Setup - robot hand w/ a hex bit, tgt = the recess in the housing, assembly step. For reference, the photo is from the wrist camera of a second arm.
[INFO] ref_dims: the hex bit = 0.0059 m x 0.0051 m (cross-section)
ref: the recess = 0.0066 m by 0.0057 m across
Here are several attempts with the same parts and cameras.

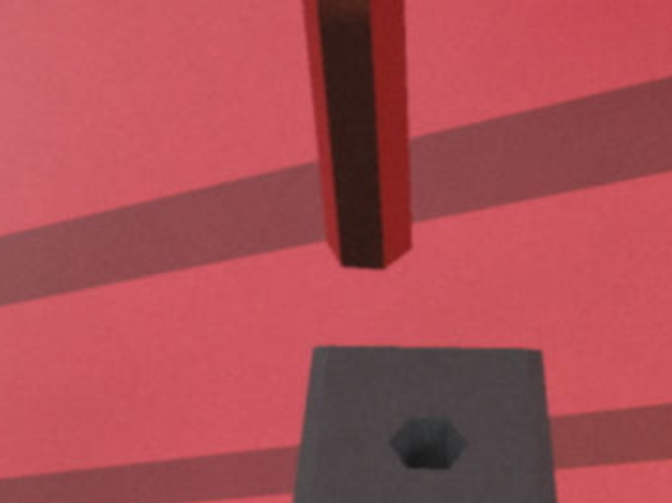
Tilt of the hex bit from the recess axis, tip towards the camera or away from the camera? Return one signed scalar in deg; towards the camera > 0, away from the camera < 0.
1
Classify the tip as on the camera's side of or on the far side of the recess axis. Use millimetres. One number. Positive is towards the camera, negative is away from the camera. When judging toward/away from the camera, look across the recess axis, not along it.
0.2
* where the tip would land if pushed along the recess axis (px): (376, 445)

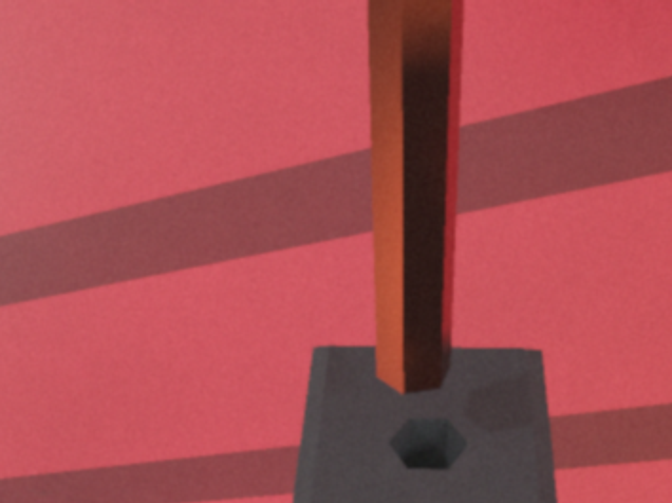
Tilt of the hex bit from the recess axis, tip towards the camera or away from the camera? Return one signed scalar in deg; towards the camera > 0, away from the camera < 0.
4
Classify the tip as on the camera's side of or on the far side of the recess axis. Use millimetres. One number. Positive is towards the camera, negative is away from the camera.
-0.7
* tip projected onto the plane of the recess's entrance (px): (413, 436)

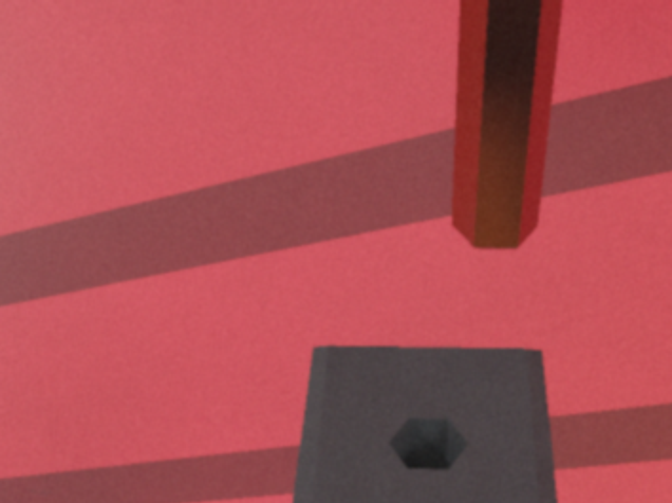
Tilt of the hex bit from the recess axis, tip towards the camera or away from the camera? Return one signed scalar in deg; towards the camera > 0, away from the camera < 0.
0
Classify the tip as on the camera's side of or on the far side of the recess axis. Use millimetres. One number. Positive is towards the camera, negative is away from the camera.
-1.1
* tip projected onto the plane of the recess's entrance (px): (479, 436)

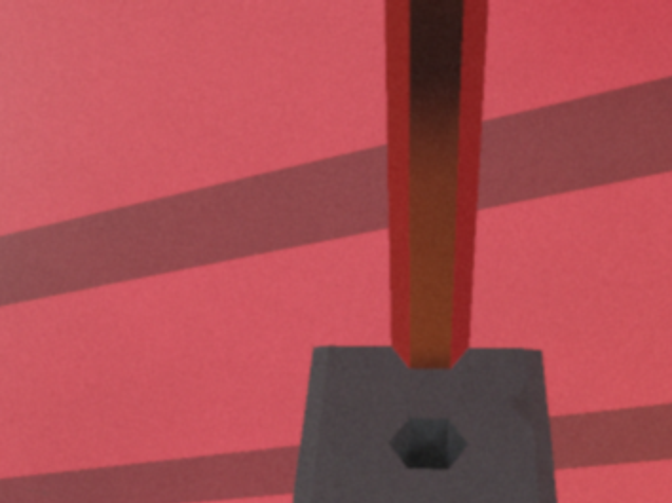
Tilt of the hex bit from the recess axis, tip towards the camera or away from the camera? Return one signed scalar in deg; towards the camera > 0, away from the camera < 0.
0
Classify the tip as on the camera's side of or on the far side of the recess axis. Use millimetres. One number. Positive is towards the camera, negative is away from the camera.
0.0
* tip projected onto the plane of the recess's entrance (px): (428, 443)

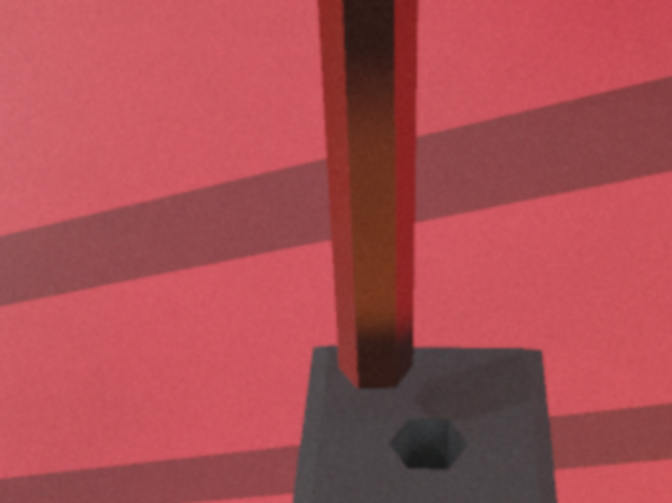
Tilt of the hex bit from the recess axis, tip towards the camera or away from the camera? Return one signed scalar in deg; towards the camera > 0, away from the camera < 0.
0
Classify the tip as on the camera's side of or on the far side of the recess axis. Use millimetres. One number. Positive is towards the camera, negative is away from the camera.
-2.5
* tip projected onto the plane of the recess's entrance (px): (377, 421)
